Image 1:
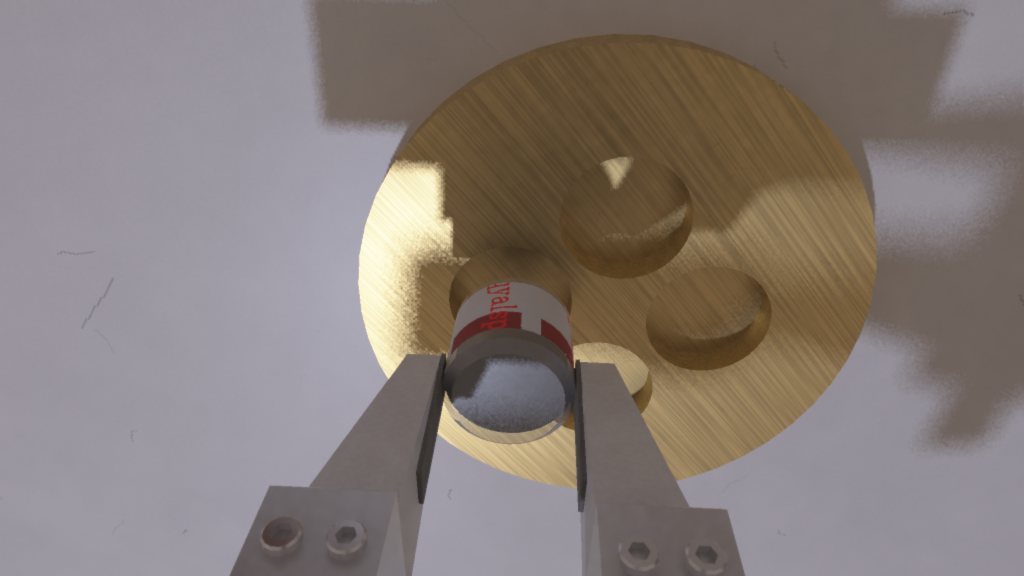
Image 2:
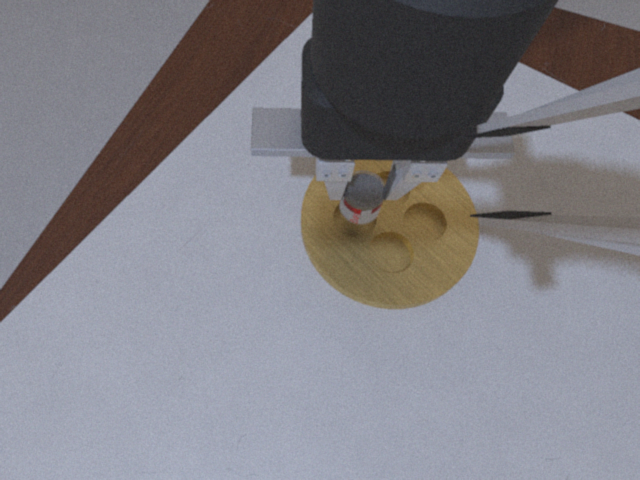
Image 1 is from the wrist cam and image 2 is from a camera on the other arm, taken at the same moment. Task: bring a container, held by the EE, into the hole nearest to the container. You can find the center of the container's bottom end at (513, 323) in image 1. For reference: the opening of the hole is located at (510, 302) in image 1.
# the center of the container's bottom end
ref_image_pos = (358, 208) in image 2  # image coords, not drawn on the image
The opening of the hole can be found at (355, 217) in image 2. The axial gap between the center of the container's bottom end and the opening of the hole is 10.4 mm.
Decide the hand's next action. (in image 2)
It's lined up and straight, so push it straight in.
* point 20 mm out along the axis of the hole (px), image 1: (505, 351)
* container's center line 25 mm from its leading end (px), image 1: (508, 395)
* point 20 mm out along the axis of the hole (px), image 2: (359, 202)
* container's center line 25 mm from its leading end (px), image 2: (364, 188)
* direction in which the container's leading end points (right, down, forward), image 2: [-0.06, 0.41, 0.91]
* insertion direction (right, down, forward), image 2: [-0.05, 0.41, 0.91]
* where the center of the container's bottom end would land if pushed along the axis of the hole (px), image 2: (356, 216)
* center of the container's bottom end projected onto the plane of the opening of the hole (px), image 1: (515, 299)
